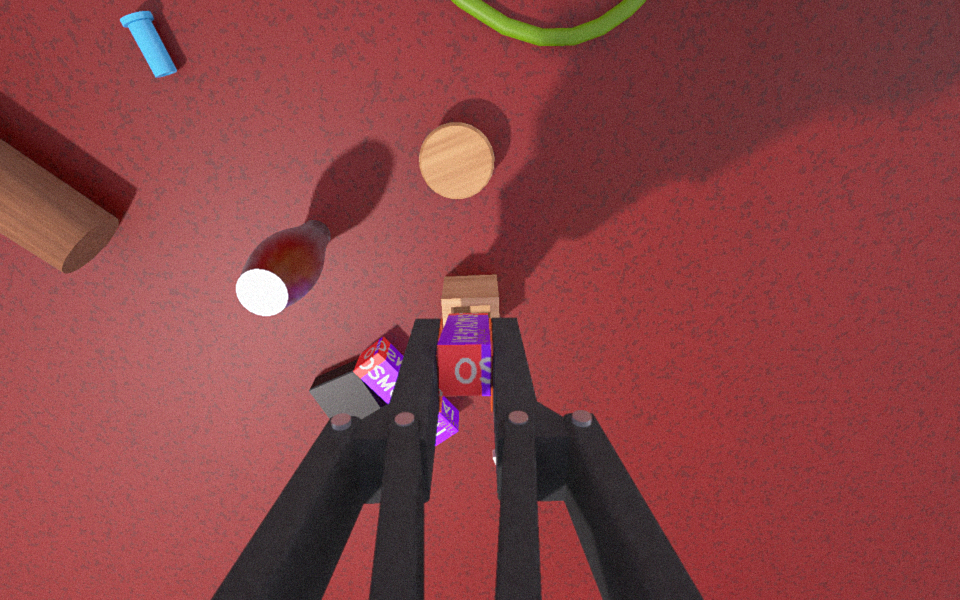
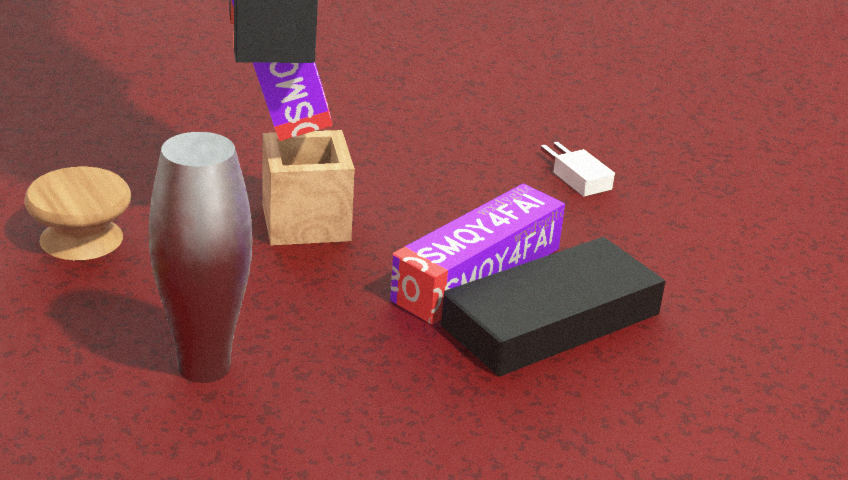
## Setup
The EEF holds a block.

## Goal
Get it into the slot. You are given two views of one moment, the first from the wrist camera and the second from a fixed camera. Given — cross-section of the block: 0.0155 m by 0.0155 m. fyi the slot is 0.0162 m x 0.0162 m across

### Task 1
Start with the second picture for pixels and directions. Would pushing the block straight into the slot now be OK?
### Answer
Not yet. Tilt the block's back end 17° right and 2° away from the camera, pivoting on its tip. Shift the block 1.3 mm right and 1.1 mm away from the camera. Then guide it straight in.
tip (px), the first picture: (468, 332)
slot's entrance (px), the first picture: (471, 323)
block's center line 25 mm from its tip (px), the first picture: (467, 346)
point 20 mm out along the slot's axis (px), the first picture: (470, 347)
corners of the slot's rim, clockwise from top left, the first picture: (450, 306), (490, 305), (491, 339), (453, 341)
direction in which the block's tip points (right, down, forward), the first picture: [0.00, -0.14, 0.99]
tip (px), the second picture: (303, 121)
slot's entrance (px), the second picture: (307, 150)
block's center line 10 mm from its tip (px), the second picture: (293, 90)
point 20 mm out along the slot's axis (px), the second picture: (308, 87)
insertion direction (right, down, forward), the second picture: [-0.07, 0.85, 0.53]
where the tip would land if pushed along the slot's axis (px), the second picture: (303, 152)
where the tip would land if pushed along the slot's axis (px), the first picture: (469, 320)
